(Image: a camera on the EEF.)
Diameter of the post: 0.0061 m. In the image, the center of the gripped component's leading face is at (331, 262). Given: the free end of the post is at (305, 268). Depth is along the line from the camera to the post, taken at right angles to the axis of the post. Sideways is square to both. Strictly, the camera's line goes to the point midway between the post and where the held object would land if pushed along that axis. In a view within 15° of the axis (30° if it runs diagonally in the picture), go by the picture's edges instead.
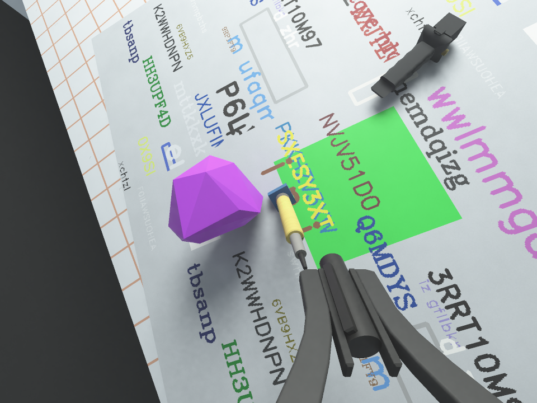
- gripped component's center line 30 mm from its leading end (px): (357, 330)
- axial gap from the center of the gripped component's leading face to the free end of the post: 2.7 mm
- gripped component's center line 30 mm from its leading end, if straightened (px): (364, 329)
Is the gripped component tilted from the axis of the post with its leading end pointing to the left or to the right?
right
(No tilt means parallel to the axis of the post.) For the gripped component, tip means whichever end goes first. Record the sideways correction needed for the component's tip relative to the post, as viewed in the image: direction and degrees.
Left, 4°
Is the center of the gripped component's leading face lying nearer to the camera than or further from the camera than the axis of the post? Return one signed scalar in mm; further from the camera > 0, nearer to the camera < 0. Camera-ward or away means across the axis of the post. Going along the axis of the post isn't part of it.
-0.6
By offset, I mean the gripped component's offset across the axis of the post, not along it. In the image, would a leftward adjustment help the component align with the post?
Yes
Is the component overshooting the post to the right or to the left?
right
